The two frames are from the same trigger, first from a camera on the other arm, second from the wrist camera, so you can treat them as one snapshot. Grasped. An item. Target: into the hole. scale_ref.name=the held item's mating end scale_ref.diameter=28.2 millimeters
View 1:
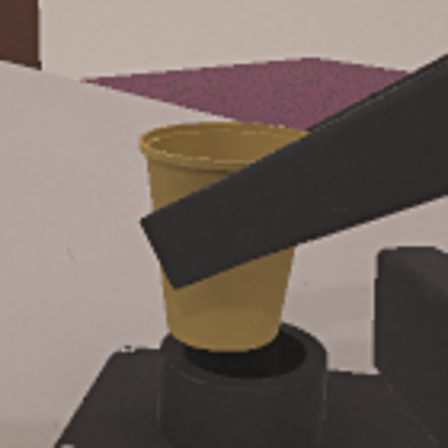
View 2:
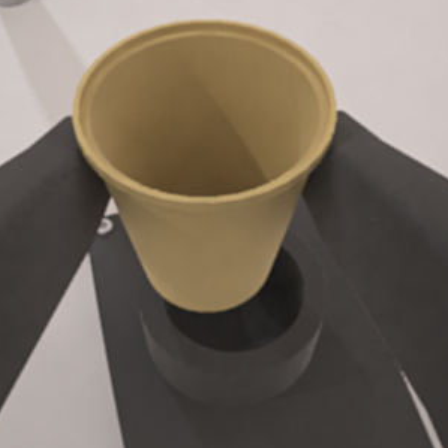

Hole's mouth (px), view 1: (243, 348)
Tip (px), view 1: (222, 326)
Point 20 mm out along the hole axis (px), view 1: (246, 277)
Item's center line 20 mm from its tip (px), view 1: (225, 252)
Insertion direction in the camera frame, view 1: [0.00, 0.95, 0.31]
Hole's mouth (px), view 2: (233, 287)
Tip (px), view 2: (207, 255)
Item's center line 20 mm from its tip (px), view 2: (206, 202)
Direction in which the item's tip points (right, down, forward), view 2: [0.02, 0.73, 0.68]
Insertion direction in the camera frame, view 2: [0.02, 0.73, 0.68]
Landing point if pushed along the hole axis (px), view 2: (208, 273)
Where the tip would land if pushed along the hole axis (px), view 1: (221, 354)

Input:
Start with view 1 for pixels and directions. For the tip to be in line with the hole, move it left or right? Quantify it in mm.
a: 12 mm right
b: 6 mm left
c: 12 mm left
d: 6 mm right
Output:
d

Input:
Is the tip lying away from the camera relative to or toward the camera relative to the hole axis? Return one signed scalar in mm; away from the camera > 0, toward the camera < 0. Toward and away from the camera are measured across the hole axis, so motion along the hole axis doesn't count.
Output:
-4

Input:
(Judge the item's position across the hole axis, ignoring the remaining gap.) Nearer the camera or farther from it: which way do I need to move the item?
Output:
Farther from it.
